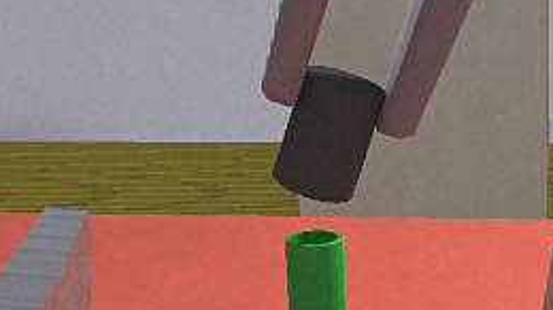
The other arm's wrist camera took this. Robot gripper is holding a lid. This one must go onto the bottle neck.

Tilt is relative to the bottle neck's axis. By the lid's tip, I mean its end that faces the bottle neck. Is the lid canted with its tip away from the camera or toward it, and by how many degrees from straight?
Tip away from the camera, 4.8°
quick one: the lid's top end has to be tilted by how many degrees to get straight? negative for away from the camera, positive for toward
-4.8°
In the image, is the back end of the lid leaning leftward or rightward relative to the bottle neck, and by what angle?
Rightward, 19.5°
